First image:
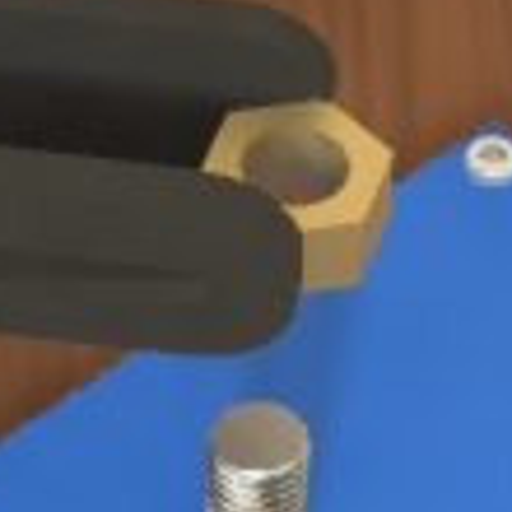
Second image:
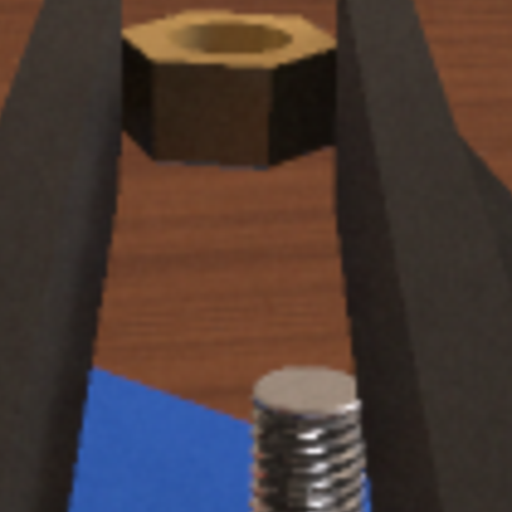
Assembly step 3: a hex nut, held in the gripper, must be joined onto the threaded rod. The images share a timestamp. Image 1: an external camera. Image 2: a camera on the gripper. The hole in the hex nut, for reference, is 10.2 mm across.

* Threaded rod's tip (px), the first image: (258, 436)
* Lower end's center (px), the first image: (293, 231)
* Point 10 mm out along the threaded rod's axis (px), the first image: (260, 366)
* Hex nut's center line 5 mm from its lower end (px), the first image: (294, 193)
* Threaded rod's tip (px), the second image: (309, 388)
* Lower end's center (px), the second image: (228, 138)
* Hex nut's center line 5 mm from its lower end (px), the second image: (228, 79)
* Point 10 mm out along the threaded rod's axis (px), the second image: (313, 276)
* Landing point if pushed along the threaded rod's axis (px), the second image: (223, 378)
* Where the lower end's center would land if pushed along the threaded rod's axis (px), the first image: (288, 383)
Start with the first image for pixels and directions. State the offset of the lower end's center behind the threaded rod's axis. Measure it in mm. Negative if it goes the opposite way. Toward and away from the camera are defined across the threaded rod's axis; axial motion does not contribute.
+6.9
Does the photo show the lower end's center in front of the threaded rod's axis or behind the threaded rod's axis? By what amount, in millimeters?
Behind, 6.9 mm
